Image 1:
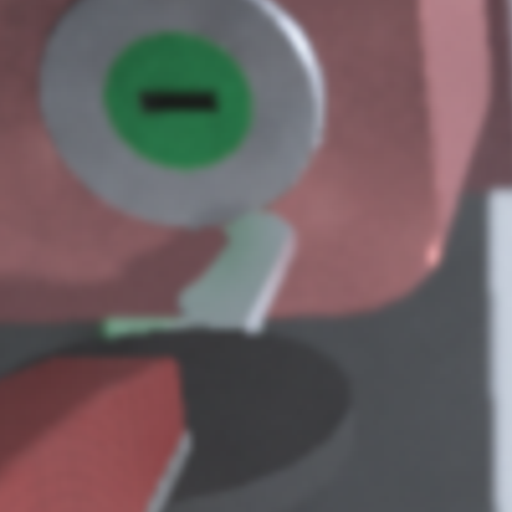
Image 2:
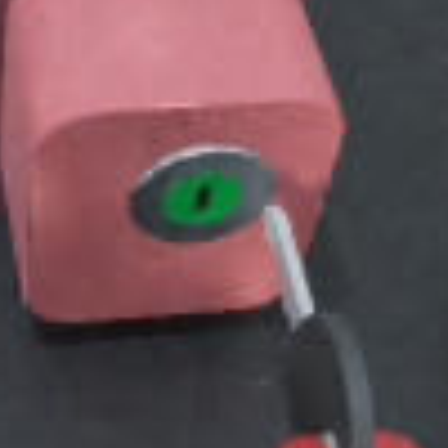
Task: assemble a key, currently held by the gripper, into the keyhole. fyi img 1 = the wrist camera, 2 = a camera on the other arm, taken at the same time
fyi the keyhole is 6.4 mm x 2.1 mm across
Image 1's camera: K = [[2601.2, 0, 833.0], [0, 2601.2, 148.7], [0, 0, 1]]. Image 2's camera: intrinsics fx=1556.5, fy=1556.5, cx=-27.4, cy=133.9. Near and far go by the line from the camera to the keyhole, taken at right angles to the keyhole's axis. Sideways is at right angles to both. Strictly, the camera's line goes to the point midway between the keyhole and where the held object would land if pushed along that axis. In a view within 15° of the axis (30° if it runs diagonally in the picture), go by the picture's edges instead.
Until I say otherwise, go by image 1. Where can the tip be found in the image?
[262, 223]
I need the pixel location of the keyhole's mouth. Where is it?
[178, 101]
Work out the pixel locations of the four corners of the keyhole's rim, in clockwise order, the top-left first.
[137, 90], [216, 88], [219, 112], [140, 114]
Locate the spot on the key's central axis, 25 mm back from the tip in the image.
[188, 366]
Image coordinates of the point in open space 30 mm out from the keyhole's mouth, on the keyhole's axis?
[79, 260]
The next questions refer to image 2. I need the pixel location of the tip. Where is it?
[269, 209]
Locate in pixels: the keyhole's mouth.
[202, 198]
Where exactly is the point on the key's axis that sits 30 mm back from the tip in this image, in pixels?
[320, 385]
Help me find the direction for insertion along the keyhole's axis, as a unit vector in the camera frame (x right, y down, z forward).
[-0.11, -0.75, 0.66]
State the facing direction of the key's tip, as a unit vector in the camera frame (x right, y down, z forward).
[-0.10, -0.75, 0.66]
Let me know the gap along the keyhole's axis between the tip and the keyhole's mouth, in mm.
9.0 mm
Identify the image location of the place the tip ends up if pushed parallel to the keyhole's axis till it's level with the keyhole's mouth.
[255, 162]
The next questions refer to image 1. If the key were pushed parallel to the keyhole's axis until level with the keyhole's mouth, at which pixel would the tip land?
[284, 177]
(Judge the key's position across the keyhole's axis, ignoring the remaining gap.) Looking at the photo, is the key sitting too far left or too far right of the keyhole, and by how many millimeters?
Too far right, 10.3 mm
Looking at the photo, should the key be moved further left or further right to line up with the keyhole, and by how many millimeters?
Further left, 10.3 mm
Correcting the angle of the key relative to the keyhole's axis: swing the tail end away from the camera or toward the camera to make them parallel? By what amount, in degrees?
away, 1°
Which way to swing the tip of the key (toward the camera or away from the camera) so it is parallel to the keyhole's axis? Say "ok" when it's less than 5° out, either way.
ok
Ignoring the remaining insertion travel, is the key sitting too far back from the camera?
Yes.
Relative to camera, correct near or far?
Near
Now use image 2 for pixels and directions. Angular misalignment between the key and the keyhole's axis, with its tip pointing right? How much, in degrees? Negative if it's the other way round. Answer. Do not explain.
1
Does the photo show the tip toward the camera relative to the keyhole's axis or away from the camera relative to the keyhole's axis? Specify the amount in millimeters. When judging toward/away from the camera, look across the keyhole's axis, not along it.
toward, 5.2 mm
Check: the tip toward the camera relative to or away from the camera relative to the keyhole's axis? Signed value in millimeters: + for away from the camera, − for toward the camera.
-5.2
